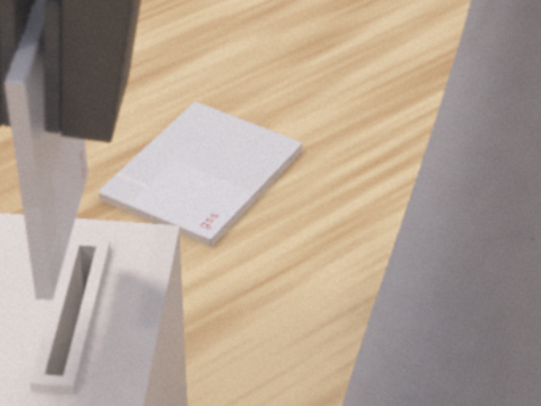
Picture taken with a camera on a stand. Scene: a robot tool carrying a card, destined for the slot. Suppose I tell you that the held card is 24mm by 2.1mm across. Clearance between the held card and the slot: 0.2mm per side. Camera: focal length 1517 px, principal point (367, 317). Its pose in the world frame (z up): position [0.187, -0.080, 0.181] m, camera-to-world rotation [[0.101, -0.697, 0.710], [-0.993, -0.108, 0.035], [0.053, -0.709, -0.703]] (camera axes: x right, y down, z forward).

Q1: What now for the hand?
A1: It's lined up and straight, so slide it straight in.
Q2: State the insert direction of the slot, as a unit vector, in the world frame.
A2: [0.00, 0.00, -1.00]
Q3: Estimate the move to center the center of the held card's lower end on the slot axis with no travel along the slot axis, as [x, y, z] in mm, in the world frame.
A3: [-0.1, 0.0, 0.0]
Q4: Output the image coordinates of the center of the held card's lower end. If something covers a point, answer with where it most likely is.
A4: (63, 234)
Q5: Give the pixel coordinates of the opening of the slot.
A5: (71, 307)
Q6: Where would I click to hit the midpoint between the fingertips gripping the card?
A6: (42, 96)
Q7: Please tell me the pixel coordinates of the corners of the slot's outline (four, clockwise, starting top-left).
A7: (79, 244), (96, 246), (63, 376), (43, 374)
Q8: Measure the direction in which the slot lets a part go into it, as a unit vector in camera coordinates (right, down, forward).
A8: [-0.05, 0.71, 0.70]
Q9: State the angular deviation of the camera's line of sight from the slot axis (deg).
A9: 46 degrees
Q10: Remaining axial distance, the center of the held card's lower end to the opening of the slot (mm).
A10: 12.7 mm
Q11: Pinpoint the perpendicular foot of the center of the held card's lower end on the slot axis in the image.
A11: (63, 235)
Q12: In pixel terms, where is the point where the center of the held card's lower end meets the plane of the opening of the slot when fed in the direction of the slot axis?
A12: (71, 306)
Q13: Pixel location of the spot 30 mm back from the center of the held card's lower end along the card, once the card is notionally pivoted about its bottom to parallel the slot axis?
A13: (39, 32)
